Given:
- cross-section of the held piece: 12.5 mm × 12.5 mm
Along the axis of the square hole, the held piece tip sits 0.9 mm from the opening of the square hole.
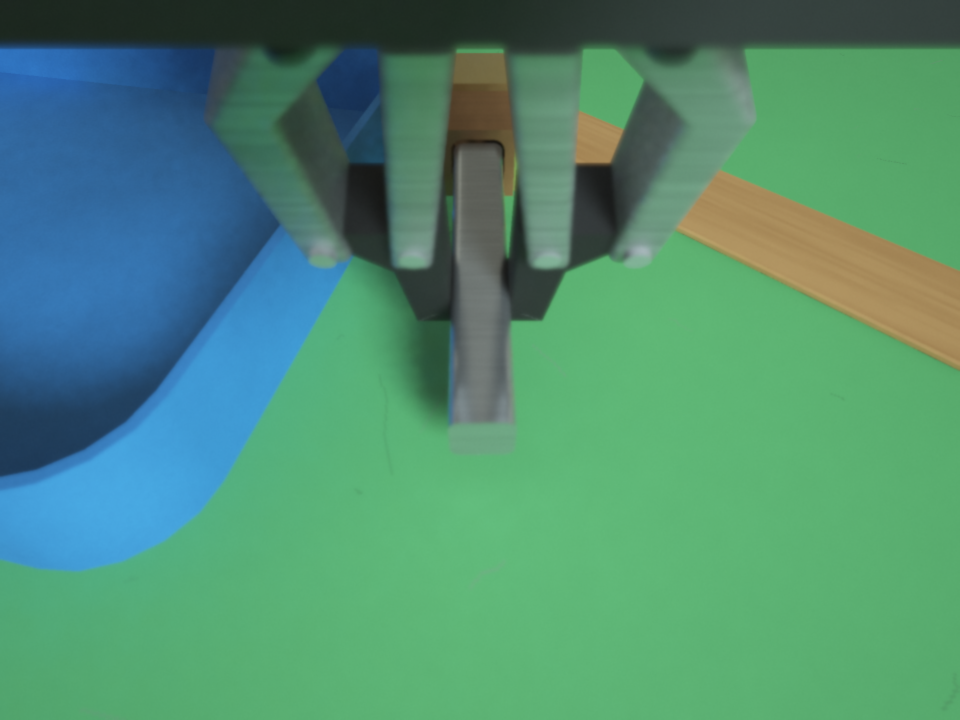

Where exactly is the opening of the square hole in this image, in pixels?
(477, 164)
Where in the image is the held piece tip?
(478, 164)
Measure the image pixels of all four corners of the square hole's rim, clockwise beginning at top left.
(450, 139), (505, 139), (503, 187), (452, 187)
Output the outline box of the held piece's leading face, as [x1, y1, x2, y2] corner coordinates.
[453, 143, 502, 183]
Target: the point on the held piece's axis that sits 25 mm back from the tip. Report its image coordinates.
(479, 228)
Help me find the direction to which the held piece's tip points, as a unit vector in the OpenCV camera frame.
[-0.01, -0.82, 0.58]
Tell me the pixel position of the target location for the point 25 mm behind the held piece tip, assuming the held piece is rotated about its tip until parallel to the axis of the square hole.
(477, 219)
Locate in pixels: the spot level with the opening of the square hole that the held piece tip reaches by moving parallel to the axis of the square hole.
(478, 162)
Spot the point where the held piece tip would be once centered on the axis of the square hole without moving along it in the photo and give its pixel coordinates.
(477, 166)
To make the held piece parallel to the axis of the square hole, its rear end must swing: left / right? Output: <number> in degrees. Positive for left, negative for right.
1
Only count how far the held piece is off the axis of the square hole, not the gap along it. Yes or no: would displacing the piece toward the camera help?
No
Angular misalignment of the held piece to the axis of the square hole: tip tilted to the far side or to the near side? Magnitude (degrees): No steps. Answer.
6 degrees to the near side
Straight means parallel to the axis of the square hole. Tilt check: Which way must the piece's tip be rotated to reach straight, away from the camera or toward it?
The tip must be rotated 6° away from the camera.
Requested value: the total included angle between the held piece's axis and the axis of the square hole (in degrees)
6
